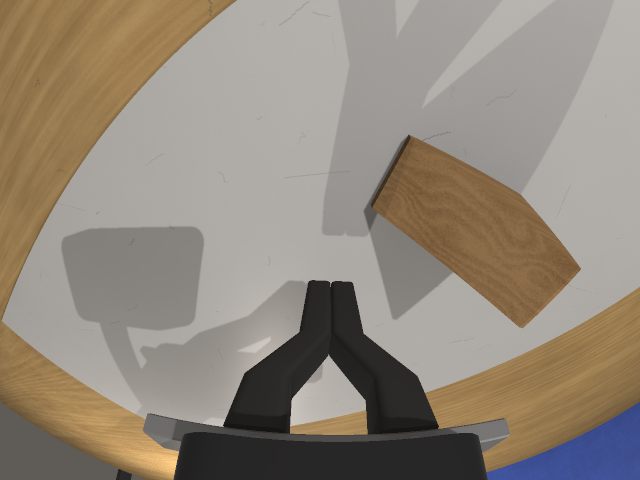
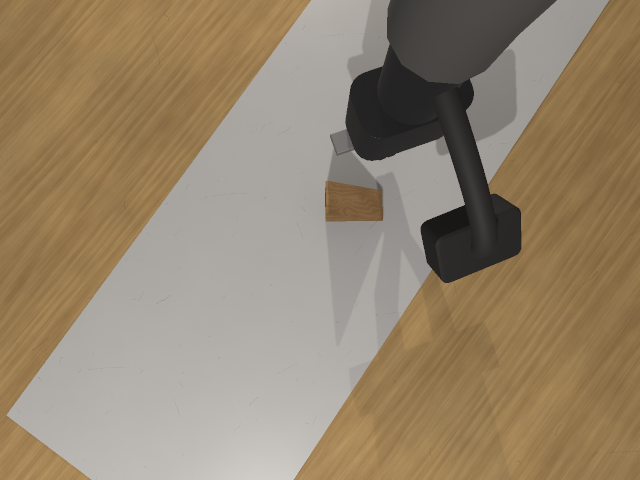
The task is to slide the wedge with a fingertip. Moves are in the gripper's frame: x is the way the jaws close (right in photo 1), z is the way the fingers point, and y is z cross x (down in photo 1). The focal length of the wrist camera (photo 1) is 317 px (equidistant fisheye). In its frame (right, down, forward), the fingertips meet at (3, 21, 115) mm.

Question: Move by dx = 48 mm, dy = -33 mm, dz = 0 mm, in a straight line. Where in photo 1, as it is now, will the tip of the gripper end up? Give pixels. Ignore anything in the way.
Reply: (480, 230)

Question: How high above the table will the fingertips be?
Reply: 12 mm

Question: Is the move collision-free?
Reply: No.
